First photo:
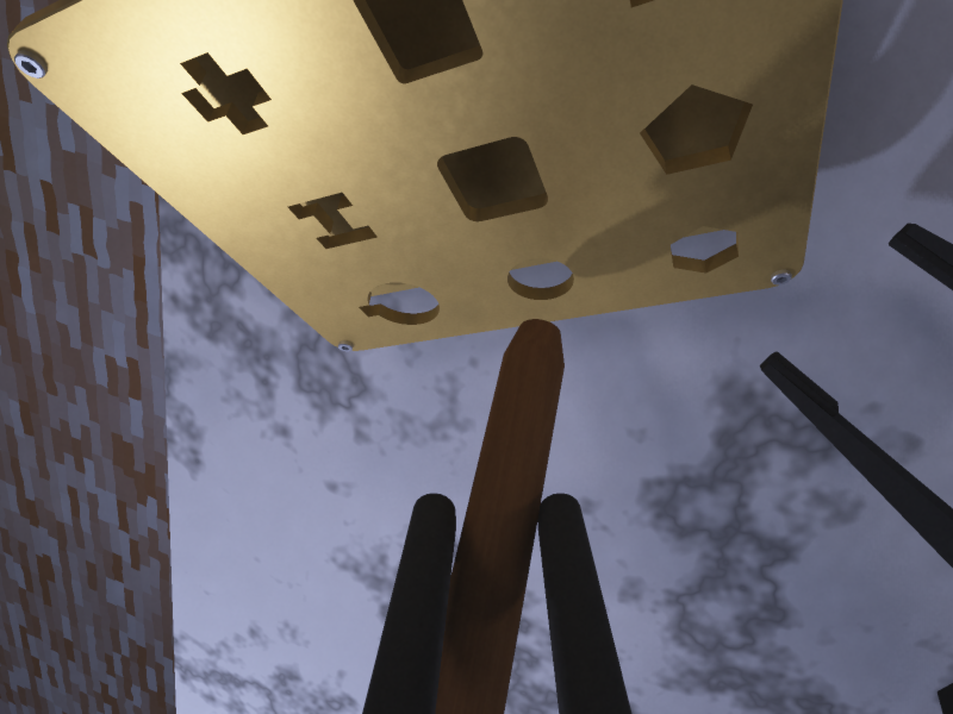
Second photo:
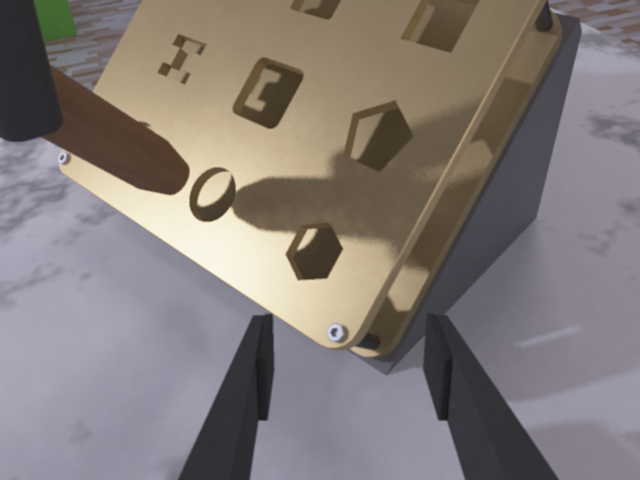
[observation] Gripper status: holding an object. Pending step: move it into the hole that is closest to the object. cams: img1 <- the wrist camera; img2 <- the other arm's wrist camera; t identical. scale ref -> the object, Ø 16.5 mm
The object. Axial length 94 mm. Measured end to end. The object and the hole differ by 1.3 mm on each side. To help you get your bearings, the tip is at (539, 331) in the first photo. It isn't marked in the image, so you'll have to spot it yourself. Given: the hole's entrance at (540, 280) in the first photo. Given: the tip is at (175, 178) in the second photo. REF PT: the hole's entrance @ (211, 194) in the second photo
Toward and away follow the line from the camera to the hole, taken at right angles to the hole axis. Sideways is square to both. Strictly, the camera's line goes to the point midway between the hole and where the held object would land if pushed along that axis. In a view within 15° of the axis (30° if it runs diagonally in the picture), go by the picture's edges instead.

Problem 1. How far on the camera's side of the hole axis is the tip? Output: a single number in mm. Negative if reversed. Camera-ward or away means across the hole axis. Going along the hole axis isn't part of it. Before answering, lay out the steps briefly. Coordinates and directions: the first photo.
The first photo: tip at (539, 331), hole at (540, 280)
The second photo: tip at (175, 178), hole at (211, 194)
Let g be the gap along the axis, d the offset away from the first photo's camera, and s the offset to the right in the first photo
s ≈ 0.3 mm
In the first photo it looks 13.8 mm out along the axis: 0.79 g + 0.62 d = 13.8
In the second photo it looks 0.6 mm across the axis (down is positive): 0.94 d + 0.33 s = 0.6
Solving: g = 17.1 mm, d = 0.5 mm
Answer: -0.5
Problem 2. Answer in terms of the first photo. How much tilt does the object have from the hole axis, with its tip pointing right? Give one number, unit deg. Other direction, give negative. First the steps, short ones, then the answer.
Tip at (539, 331)
50 mm back along its center line: (503, 508)
If it were straight, that would be at (534, 512)
The difference has a component of 31.5 px left
At about 4.33 px/mm, that's 31.5 / 4.33 = 7.3 mm
Its rear end leans asin(7.3 / 50) = 8° that way, so its tip points right
Answer: 8
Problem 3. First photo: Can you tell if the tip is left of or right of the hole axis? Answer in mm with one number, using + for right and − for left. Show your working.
Tip at (539, 331), hole at (540, 280)
Gap along the axis ≈ 17.2 mm
Pushed straight in, it lands at (541, 281)
Its miss has a component of 0.9 px right
Scale that way ≈ 3.48 px/mm
Offset = 0.9 / 3.48 = 0.3 mm
Answer: 0.3
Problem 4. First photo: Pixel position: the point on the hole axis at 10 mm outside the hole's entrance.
(539, 308)
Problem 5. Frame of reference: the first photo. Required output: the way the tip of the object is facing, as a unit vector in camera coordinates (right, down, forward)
[0.21, -0.86, 0.47]
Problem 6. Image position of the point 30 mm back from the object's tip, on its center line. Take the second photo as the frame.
(93, 129)
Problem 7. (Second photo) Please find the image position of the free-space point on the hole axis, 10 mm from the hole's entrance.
(192, 184)
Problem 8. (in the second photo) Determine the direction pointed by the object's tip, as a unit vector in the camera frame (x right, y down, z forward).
[0.54, 0.35, 0.77]
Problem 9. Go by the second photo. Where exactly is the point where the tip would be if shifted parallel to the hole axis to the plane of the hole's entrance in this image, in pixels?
(211, 196)
